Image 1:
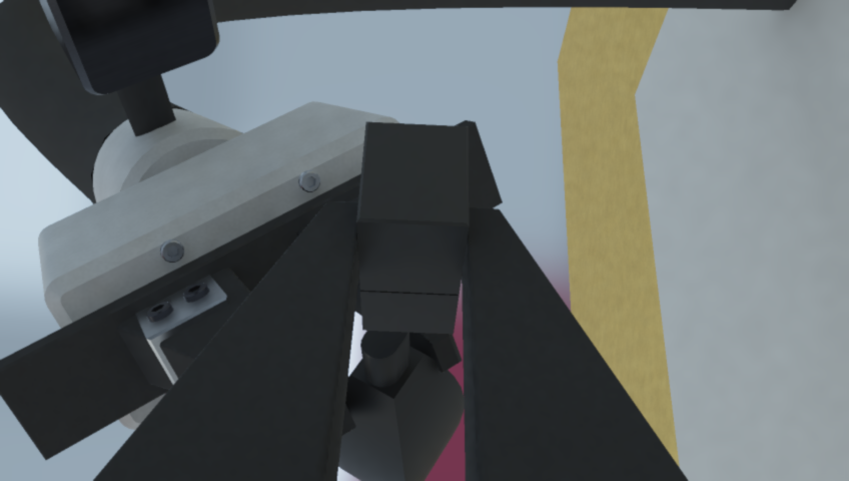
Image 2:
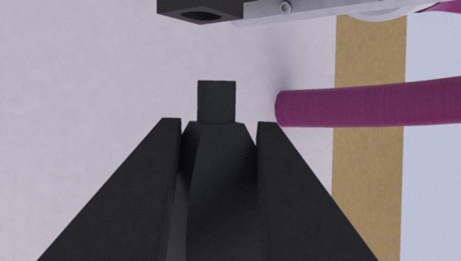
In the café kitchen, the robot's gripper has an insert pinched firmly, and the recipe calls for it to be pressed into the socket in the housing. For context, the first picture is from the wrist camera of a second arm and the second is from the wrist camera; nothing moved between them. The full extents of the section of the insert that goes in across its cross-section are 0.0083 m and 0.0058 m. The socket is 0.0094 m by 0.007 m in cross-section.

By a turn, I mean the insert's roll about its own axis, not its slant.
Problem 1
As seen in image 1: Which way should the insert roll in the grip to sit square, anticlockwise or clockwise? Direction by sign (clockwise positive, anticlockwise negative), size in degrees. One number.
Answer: 25
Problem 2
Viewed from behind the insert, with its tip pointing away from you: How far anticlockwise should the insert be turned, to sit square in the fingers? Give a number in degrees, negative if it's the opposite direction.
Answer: 25
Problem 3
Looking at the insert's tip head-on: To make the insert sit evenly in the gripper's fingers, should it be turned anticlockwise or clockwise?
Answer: clockwise
